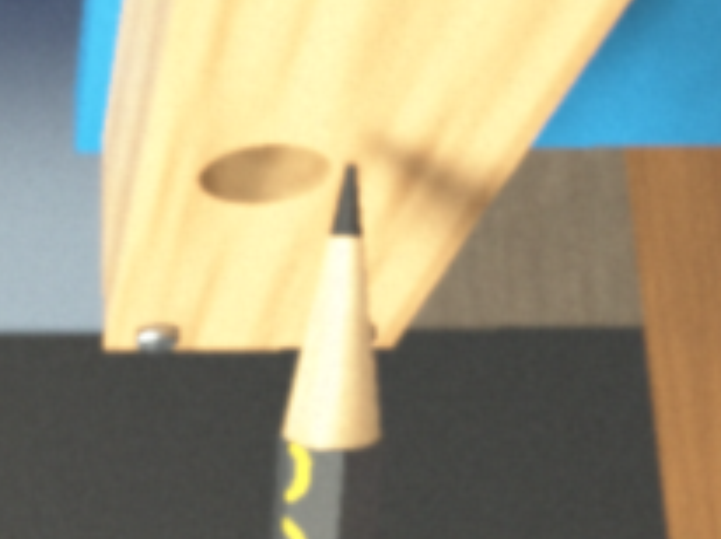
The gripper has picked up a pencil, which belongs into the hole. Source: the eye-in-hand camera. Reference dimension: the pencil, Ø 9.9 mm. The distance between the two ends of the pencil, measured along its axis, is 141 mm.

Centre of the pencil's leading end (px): (351, 162)
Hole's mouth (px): (264, 175)
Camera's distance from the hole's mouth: 15.9 cm
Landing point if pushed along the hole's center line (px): (351, 136)
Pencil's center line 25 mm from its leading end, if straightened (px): (357, 452)
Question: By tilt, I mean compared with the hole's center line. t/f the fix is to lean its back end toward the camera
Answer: true
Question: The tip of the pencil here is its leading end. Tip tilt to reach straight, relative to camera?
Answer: 34° away from the camera.
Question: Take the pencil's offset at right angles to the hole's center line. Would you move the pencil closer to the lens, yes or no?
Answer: No
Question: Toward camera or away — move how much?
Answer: 5.6 mm away from the camera.
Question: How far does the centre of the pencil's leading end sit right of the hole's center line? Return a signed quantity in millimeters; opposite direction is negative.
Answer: +7.4
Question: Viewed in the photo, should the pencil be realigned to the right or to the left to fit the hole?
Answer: Left
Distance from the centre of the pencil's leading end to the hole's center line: 9.2 mm
